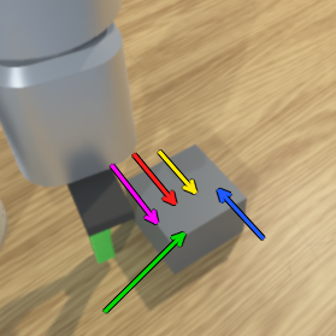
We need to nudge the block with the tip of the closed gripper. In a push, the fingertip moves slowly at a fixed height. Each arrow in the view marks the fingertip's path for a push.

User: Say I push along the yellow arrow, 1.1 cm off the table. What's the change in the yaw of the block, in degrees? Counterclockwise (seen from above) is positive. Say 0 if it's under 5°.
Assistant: -23
